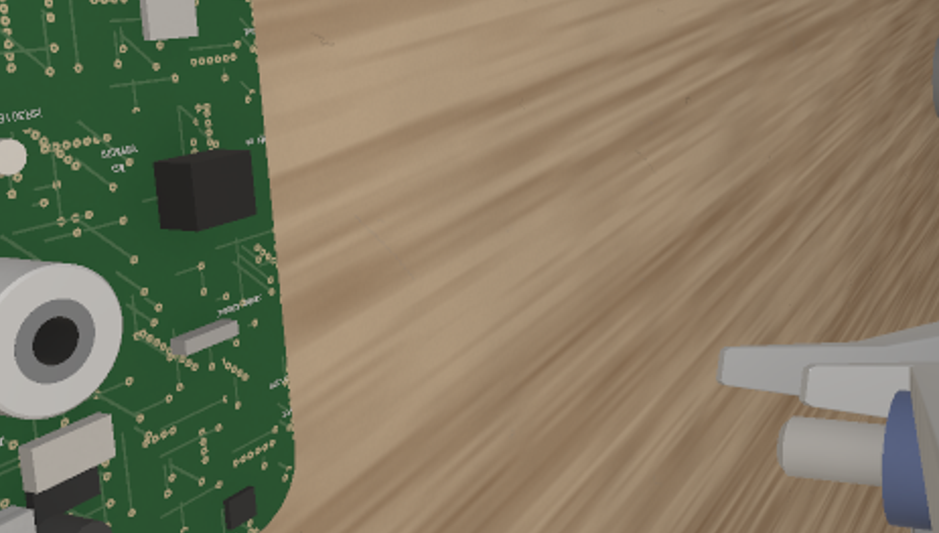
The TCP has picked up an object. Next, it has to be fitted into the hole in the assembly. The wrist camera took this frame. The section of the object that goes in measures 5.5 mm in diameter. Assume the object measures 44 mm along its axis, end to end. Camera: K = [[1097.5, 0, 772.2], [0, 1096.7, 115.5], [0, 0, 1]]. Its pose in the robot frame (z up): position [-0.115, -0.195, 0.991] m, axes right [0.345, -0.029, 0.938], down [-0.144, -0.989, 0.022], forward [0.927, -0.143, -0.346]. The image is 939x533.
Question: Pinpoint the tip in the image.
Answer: (783, 444)

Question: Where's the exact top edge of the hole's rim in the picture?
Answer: (63, 316)

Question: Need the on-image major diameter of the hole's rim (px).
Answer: 53 px

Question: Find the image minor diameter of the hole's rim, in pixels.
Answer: 42 px

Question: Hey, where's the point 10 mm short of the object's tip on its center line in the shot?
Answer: (886, 455)

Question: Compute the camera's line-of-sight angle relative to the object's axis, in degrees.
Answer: 72 degrees

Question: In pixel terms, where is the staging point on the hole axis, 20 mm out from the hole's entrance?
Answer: (184, 357)

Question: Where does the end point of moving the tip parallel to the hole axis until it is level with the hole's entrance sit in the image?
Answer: (108, 354)

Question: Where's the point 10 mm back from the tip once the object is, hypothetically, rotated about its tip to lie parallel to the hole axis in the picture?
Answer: (885, 458)

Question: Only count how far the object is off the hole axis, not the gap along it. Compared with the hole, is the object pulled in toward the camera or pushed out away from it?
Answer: Pushed out

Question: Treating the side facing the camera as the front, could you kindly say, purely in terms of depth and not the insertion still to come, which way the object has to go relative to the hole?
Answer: Toward the front

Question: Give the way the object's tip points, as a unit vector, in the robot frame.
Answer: [-0.03, -0.02, -1.00]

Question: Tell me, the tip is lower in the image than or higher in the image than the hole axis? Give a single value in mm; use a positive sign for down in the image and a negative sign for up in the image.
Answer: 0.8

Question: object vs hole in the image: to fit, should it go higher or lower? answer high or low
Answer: high

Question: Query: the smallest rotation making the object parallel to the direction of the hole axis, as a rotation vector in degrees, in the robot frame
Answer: [1, -1, 0]

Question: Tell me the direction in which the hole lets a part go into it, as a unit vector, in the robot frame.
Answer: [0.00, 0.00, -1.00]

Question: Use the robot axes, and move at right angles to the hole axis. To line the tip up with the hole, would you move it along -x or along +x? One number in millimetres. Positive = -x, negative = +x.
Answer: 6.3

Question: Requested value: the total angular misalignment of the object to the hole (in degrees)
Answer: 2 degrees
